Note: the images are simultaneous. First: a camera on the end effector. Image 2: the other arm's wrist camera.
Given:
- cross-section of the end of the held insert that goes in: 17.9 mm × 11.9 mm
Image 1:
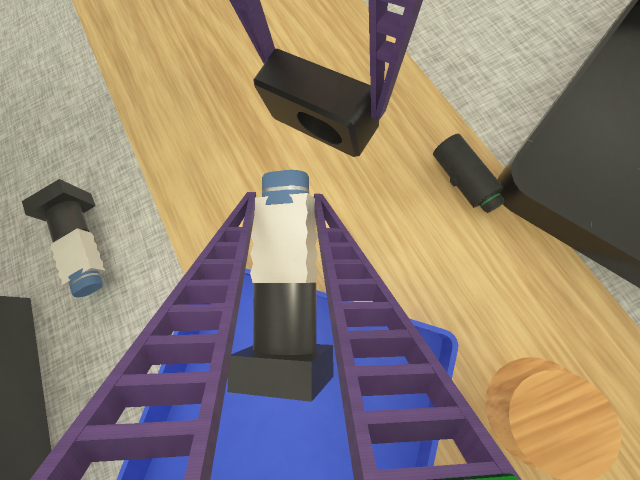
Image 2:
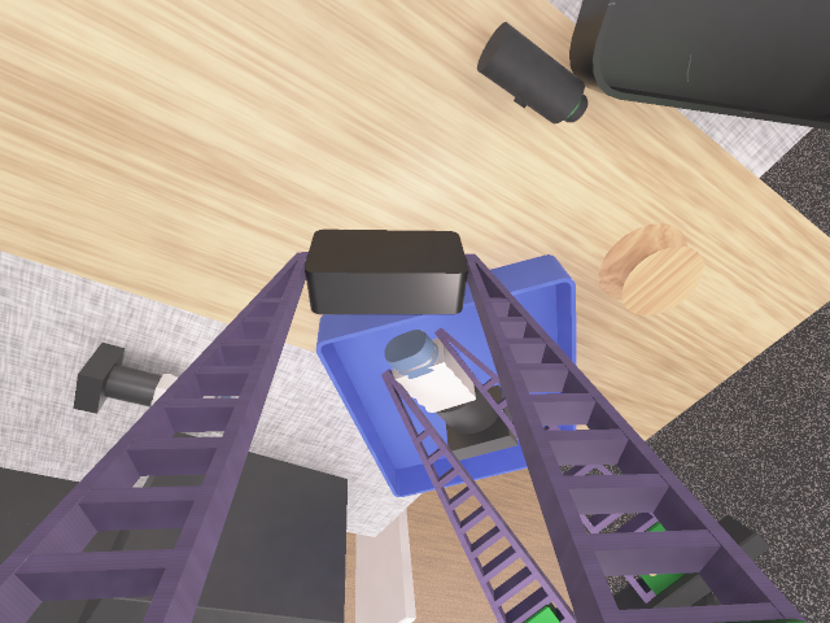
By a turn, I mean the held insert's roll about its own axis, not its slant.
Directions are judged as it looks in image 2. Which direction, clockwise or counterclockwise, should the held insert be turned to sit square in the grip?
Counterclockwise
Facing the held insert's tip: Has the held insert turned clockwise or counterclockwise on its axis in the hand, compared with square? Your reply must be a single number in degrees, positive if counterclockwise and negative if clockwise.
-23
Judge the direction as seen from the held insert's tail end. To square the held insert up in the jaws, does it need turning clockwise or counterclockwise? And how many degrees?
Clockwise, 23°
